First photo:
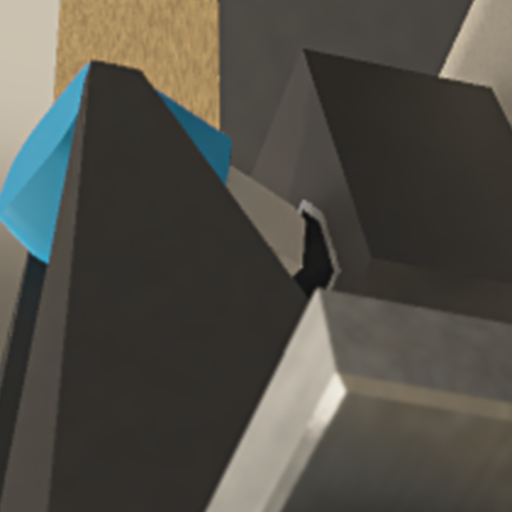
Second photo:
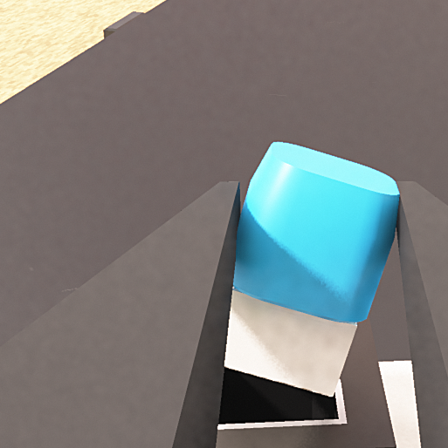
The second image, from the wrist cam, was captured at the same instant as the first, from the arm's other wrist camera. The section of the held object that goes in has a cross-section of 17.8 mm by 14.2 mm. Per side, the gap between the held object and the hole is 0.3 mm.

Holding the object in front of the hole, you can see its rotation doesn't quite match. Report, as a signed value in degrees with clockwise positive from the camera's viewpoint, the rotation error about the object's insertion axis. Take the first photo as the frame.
+4 degrees
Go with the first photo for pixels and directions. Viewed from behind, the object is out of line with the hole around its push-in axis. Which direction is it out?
Clockwise
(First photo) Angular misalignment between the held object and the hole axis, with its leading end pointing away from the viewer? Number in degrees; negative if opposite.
+2
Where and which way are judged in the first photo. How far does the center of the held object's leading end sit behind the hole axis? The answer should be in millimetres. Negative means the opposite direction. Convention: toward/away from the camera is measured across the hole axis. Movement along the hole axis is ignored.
+1
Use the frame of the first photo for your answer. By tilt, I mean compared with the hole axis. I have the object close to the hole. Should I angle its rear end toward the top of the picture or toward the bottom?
Bottom
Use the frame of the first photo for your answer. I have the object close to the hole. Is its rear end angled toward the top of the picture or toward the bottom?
Top
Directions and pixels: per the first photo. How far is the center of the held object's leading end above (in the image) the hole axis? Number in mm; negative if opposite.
+1
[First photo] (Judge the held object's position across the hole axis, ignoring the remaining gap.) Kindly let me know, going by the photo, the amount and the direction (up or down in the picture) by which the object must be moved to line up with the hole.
Down, 1 mm
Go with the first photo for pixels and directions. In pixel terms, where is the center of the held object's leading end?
(258, 276)
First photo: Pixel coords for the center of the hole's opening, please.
(295, 290)
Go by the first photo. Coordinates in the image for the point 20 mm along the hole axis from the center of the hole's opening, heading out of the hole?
(128, 260)
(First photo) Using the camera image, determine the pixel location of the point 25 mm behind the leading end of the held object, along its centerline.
(79, 161)
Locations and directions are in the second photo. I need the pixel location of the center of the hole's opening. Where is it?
(271, 390)
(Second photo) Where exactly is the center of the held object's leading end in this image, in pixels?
(271, 360)
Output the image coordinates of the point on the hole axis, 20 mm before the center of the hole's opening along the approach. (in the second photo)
(268, 270)
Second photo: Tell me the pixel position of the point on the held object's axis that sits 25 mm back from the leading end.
(324, 200)
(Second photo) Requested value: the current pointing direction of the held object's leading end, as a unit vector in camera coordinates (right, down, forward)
[-0.30, 0.93, 0.20]
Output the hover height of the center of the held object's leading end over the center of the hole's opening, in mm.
4 mm
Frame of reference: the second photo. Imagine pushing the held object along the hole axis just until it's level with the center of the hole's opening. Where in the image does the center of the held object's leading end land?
(271, 385)
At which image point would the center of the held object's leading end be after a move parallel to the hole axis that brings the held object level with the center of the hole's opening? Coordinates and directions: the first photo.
(294, 283)
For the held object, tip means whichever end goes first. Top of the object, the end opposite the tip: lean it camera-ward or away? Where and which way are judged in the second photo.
Camera-ward
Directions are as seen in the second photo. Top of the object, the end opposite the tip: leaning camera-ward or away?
Away
